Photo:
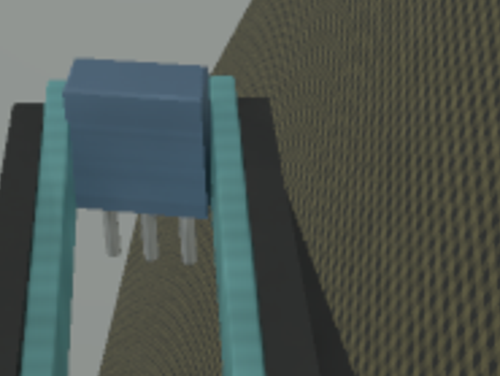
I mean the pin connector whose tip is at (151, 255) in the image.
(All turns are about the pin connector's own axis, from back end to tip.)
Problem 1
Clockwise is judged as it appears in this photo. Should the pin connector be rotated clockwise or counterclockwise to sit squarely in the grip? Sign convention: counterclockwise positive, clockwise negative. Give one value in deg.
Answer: 10.7

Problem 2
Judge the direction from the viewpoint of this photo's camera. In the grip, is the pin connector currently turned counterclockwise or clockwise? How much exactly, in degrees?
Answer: 10.7 degrees clockwise

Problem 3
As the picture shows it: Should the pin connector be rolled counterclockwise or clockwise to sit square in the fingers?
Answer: Counterclockwise
